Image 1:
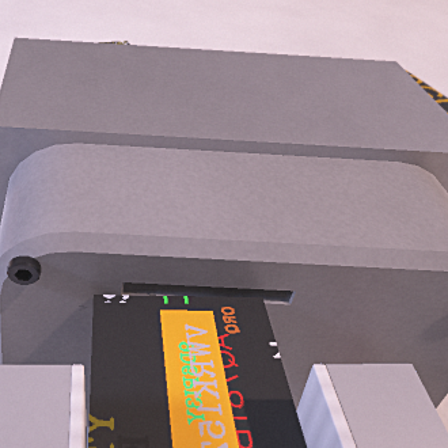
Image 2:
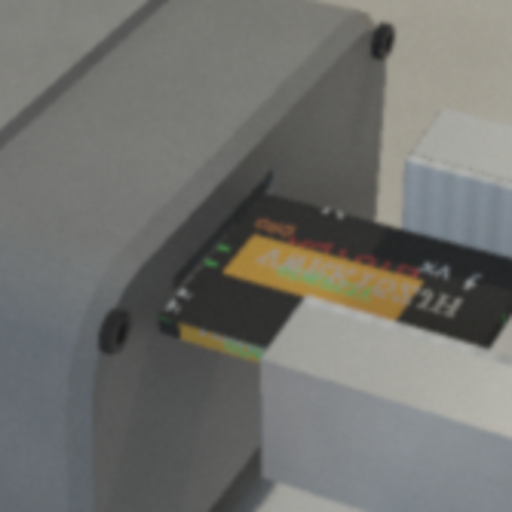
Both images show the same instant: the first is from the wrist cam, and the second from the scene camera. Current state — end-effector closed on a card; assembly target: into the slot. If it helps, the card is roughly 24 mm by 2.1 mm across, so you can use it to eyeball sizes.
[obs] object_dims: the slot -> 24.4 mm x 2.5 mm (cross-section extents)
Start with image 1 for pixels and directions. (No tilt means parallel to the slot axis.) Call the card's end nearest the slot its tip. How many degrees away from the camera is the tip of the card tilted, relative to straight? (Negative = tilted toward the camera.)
3°
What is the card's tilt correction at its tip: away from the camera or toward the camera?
The tip needs 3° toward the camera.
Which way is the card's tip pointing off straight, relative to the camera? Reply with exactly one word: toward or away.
away
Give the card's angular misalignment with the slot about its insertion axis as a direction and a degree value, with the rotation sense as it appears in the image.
anticlockwise 5 deg
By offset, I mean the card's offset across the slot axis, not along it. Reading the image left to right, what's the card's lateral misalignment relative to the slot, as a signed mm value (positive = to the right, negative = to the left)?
-4.5 mm
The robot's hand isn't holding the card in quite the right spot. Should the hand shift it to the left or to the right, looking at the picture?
It should shift it to the right.
